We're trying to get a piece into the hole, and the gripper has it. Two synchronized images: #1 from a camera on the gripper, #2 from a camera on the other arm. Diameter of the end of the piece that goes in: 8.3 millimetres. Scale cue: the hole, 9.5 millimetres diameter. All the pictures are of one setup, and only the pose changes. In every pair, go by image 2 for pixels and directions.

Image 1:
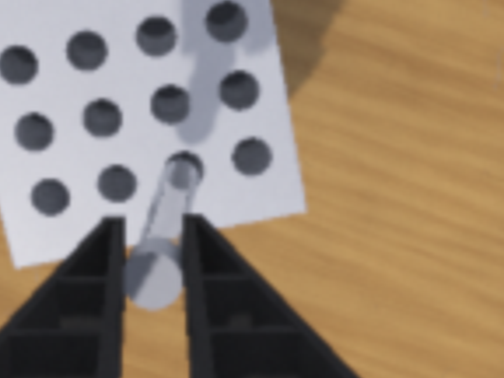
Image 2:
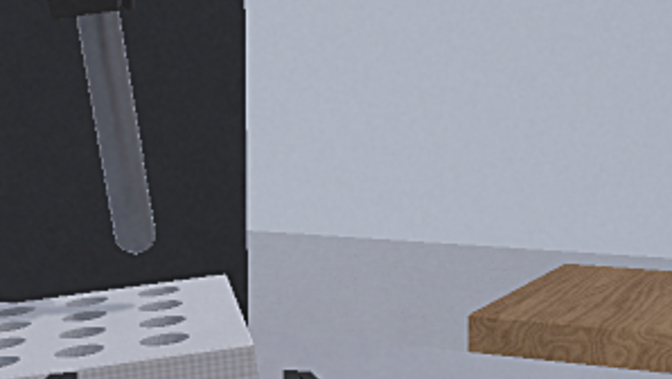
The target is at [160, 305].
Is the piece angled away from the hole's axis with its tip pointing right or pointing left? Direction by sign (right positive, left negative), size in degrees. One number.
2
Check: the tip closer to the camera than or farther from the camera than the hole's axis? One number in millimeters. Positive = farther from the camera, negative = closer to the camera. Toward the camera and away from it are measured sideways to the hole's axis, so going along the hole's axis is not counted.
-0.5
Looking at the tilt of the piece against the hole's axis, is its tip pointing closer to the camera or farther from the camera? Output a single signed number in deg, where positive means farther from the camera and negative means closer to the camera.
6
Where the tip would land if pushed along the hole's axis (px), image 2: [146, 308]
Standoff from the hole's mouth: 11.8 mm

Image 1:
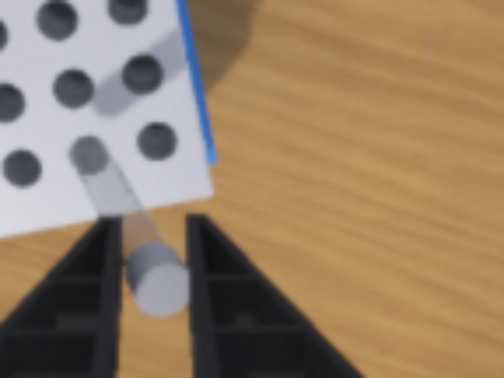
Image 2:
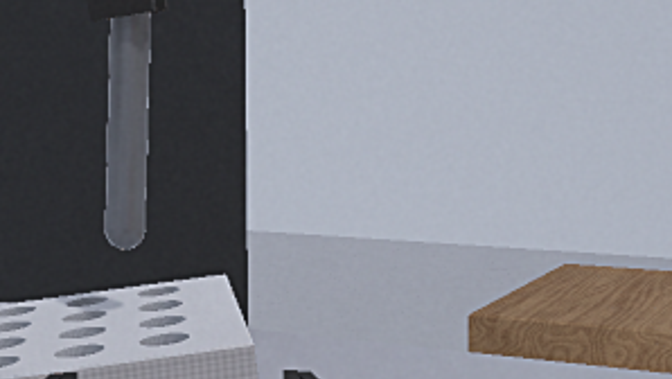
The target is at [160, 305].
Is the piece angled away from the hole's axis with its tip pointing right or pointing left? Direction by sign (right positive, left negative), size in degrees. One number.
-9
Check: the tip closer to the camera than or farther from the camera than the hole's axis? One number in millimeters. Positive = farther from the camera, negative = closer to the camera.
1.1
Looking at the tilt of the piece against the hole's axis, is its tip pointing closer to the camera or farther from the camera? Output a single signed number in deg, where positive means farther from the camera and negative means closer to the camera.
-14
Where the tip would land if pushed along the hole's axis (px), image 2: [133, 308]
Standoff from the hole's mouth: 12.6 mm

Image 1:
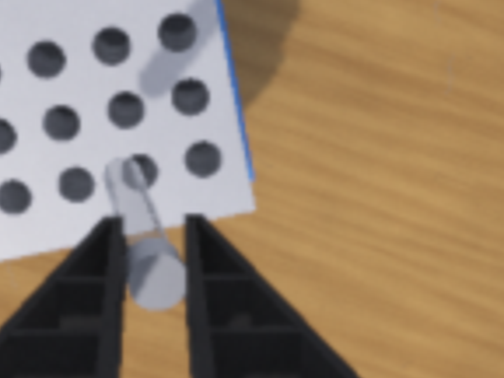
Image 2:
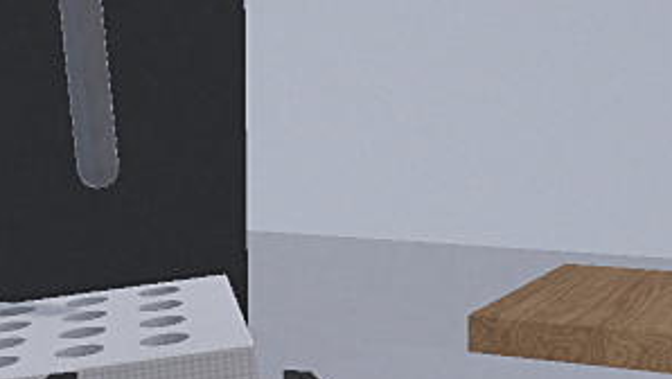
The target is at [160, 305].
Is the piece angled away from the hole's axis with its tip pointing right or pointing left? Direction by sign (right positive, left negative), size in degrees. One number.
-2
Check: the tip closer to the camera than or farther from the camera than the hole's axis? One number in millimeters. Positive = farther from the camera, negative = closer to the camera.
-1.9
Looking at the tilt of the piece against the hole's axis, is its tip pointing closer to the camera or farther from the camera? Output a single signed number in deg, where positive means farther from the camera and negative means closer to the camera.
-7
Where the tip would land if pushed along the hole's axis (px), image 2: [118, 313]
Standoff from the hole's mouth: 26.1 mm

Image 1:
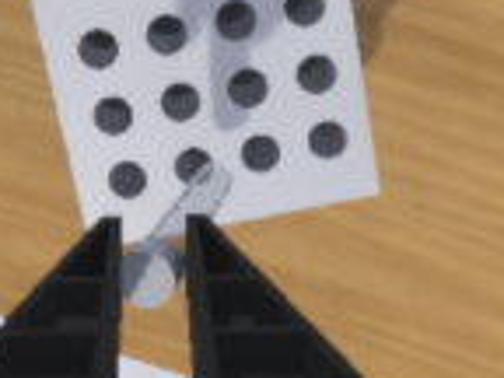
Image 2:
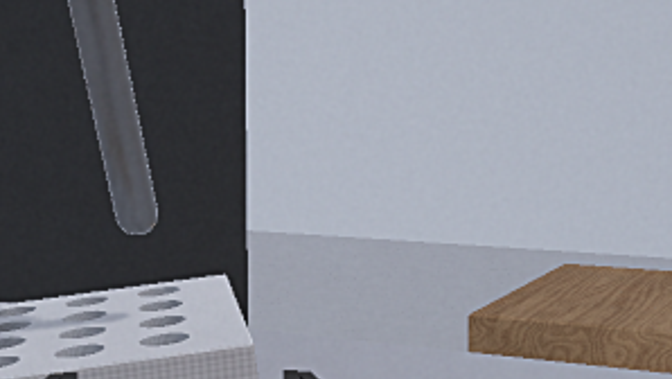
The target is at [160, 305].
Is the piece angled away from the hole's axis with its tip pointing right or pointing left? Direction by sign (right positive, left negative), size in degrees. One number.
4
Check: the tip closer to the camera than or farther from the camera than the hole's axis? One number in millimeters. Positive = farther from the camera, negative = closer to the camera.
-10.8
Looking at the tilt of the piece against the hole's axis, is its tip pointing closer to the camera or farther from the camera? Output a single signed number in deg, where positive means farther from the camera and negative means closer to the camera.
14
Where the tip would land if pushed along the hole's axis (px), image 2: [152, 317]
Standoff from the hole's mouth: 17.2 mm

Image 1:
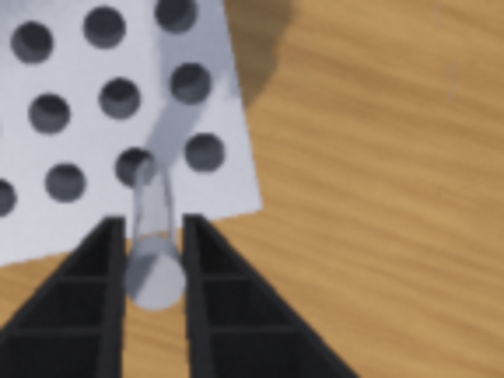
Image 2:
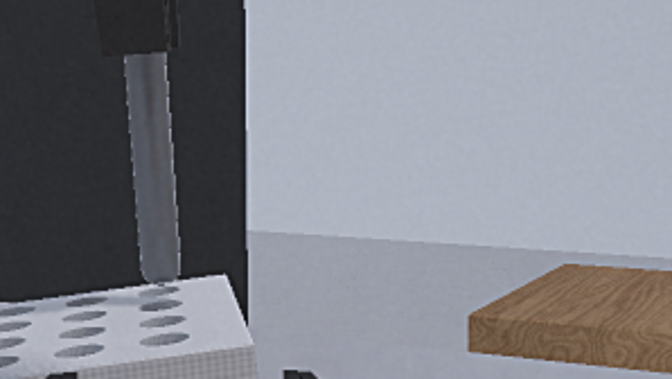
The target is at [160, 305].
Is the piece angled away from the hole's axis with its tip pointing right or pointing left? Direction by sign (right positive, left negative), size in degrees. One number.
-3
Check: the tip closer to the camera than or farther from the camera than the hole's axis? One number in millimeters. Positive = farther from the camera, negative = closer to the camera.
3.8
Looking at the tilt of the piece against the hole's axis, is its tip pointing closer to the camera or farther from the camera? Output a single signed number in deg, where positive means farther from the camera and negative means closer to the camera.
3
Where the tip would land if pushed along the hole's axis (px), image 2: [164, 301]
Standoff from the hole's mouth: 3.5 mm
